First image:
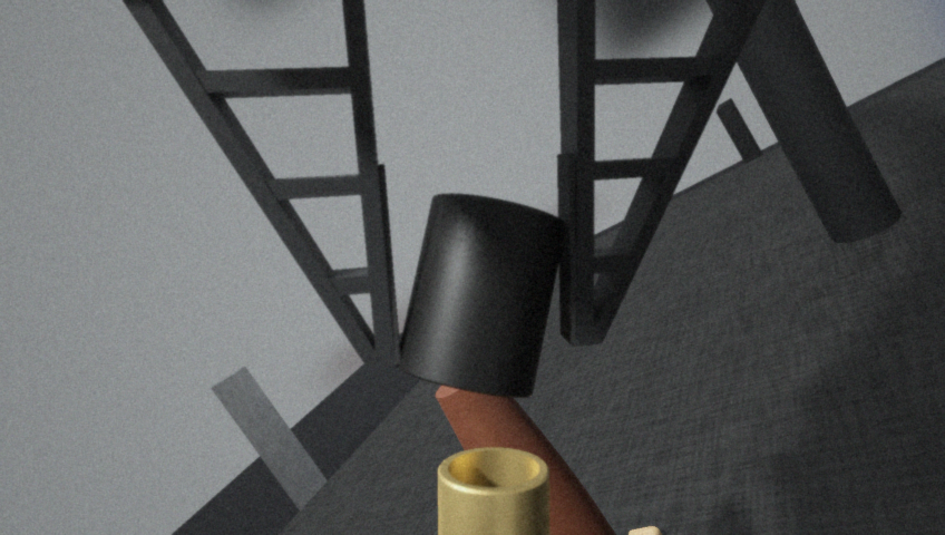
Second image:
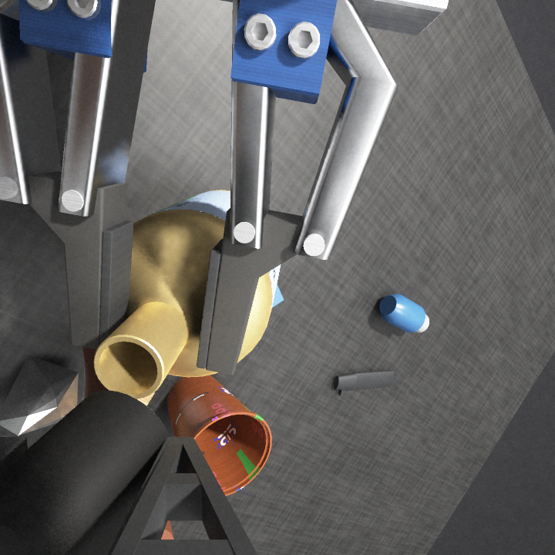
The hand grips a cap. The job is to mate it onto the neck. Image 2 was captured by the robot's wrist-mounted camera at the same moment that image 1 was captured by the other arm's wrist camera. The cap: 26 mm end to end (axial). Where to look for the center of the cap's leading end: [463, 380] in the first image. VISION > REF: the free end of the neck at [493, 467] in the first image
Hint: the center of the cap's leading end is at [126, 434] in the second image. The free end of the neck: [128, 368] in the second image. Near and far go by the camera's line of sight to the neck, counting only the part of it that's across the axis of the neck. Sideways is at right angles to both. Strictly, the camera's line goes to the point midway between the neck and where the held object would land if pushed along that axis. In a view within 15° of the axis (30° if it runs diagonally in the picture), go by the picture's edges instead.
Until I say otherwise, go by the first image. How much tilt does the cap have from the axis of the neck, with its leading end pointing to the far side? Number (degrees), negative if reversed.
-7

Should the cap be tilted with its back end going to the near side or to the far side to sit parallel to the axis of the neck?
Near side

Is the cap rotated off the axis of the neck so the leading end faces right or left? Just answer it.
Left

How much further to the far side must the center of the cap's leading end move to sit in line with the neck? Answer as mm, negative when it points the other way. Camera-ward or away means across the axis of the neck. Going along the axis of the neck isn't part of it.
-8.0

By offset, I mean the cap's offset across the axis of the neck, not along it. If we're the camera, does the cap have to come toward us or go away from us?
toward us

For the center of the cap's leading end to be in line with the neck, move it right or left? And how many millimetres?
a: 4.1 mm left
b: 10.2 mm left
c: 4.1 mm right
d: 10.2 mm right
c
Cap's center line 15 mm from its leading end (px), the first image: [484, 282]
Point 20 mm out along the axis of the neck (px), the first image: [491, 320]
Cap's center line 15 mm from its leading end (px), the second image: [67, 502]
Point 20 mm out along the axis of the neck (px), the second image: [77, 431]
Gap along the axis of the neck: 10.0 mm
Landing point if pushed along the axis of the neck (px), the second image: [145, 403]
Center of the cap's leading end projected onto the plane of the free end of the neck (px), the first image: [464, 446]
